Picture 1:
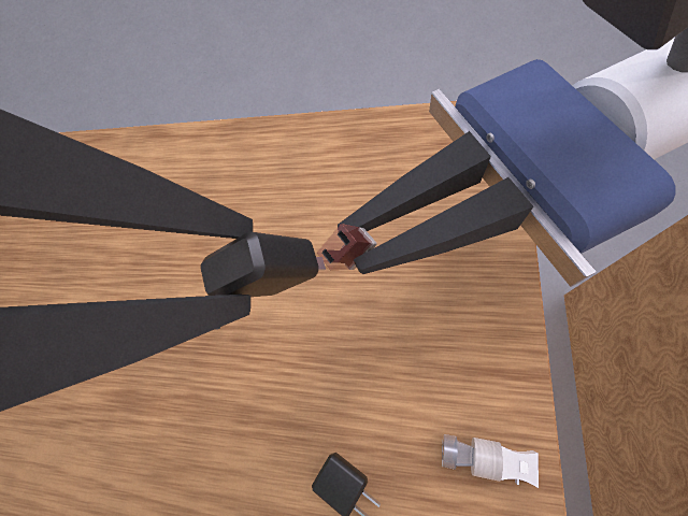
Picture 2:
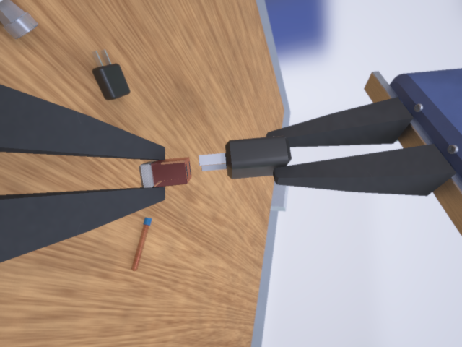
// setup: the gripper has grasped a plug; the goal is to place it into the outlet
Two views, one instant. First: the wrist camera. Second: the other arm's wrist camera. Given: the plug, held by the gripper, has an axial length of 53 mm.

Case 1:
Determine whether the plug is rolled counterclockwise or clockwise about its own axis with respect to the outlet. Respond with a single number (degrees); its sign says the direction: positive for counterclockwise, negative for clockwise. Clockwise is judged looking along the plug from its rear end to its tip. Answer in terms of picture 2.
-23

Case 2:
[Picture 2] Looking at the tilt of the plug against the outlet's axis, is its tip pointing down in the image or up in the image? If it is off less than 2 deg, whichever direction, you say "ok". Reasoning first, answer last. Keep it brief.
Tip at (200, 163)
50 mm back along its center line: (279, 156)
If it were straight, that would be at (279, 155)
The difference has a component of 0.8 px down in the image
At about 1.6 px/mm, that's 0.8 / 1.6 = 0.5 mm
Its rear end leans asin(0.5 / 50) = 1° that way, so its tip points up in the image
=> ok

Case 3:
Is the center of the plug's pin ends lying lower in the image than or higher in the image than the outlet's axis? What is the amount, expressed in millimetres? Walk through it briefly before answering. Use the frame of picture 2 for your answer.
Tip at (200, 163), outlet at (188, 169)
Gap along the axis ≈ 5.5 mm
Pushed straight in, it lands at (191, 164)
Its miss has a component of 4.7 px up in the image
Scale that way ≈ 1.7 px/mm
Offset = 4.7 / 1.7 = 2.8 mm
=> higher, 2.8 mm

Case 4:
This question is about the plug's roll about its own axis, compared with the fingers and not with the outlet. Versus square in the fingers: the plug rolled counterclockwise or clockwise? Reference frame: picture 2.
counterclockwise

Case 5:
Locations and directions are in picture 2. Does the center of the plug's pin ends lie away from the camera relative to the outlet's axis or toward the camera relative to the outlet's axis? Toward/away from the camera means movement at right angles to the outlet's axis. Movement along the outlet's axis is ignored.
away

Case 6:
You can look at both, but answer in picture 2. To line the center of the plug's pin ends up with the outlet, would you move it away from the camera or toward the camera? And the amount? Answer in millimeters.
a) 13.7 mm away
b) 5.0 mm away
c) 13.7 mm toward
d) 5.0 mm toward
c
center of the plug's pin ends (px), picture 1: (313, 268)
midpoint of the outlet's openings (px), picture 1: (335, 247)
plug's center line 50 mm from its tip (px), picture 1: (232, 267)
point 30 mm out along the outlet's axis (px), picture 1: (296, 243)
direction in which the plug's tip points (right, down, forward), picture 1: [0.52, 0.03, 0.85]
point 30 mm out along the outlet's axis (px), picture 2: (241, 164)
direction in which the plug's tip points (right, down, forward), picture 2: [-1.00, 0.09, -0.02]
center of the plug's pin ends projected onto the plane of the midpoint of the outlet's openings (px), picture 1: (319, 268)

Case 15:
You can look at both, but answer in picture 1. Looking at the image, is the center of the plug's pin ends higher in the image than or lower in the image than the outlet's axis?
lower

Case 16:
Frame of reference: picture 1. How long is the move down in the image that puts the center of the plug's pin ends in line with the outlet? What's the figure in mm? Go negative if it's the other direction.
-10.8
